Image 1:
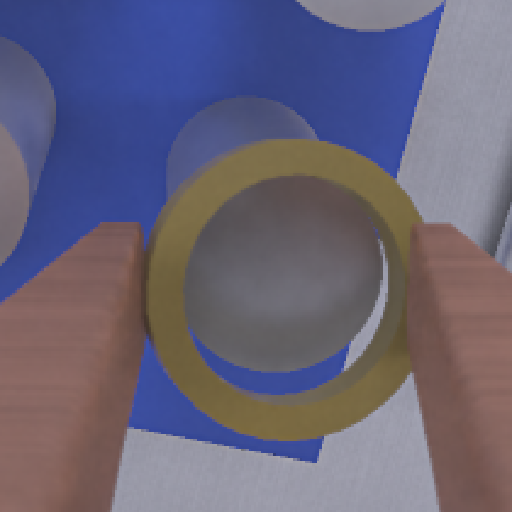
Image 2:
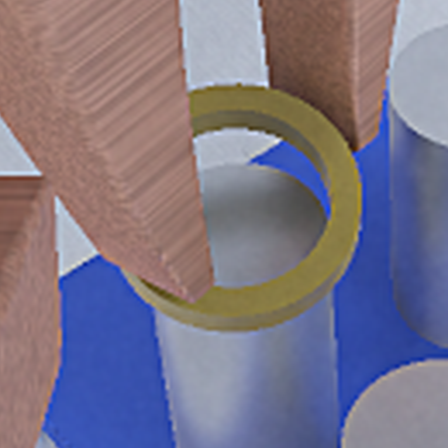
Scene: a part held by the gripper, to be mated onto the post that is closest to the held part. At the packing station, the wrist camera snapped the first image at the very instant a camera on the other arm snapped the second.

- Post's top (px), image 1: (279, 272)
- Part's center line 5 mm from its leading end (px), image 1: (296, 289)
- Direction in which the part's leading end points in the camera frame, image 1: [-0.27, 0.02, 0.96]
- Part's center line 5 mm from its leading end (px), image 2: (233, 196)
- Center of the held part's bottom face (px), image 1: (283, 283)
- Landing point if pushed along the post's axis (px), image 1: (279, 271)

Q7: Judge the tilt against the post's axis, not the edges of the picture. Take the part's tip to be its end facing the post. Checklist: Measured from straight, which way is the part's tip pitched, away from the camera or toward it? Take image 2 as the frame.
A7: The tip is pitched 14° away from the camera.

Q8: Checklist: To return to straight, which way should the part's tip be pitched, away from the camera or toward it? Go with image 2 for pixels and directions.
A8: The tip should be pitched 14° toward the camera.
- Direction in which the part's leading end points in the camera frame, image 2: [-0.04, 0.52, 0.85]
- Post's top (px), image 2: (236, 234)
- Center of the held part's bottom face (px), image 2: (234, 214)
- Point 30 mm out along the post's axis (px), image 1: (317, 385)
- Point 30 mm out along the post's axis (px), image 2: (217, 63)
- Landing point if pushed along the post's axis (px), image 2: (236, 234)

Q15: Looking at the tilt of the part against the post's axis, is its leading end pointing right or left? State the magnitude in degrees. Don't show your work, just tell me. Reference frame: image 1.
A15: Left, 12°

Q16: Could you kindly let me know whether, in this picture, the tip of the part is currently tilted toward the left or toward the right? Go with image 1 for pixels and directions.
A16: The tip is tilted toward the left.
